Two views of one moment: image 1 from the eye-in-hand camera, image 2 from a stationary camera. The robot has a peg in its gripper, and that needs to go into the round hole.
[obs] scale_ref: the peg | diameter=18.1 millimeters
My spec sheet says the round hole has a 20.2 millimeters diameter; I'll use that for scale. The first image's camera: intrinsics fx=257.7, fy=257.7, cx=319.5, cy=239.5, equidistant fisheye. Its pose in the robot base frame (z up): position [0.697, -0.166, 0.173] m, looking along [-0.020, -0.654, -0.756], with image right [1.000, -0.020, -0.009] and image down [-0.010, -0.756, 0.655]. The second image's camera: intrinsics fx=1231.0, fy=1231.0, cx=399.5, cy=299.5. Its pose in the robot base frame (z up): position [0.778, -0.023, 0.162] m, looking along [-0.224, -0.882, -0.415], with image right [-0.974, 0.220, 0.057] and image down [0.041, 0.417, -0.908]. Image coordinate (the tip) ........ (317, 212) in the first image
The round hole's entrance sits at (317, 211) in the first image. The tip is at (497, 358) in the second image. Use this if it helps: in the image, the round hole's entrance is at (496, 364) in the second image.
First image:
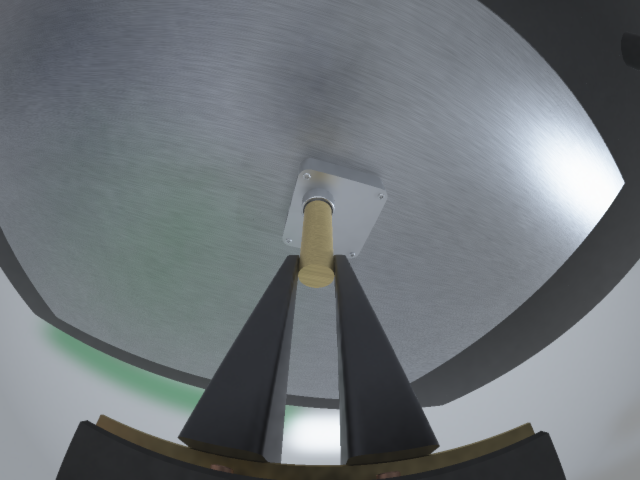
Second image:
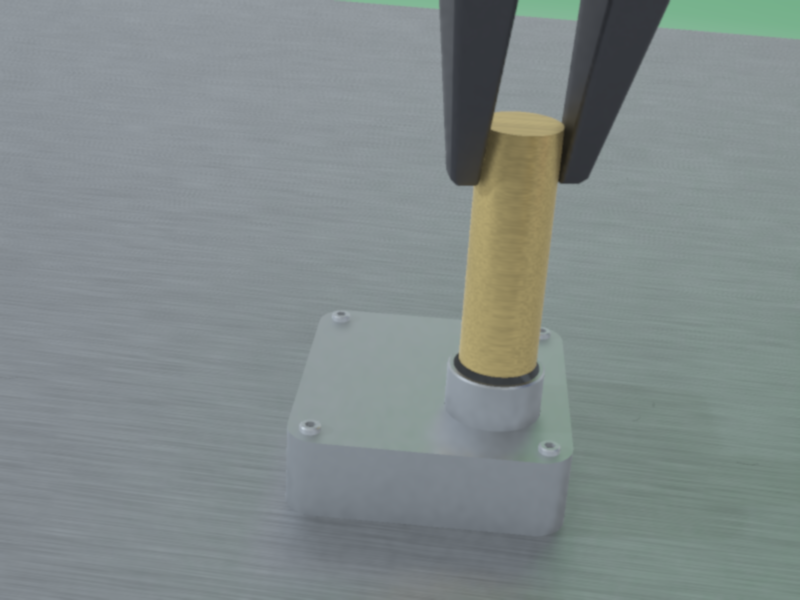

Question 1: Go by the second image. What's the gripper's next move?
It's lined up and straight, so push it straight in.
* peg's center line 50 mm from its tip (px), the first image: (316, 267)
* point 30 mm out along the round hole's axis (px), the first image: (317, 240)
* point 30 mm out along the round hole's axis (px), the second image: (508, 245)
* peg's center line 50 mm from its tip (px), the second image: (518, 152)
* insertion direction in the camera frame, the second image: [-0.06, 0.91, 0.41]
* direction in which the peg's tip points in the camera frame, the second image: [-0.06, 0.91, 0.42]
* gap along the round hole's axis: 1.9 mm
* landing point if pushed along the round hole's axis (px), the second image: (497, 365)
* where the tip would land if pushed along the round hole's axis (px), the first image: (317, 210)
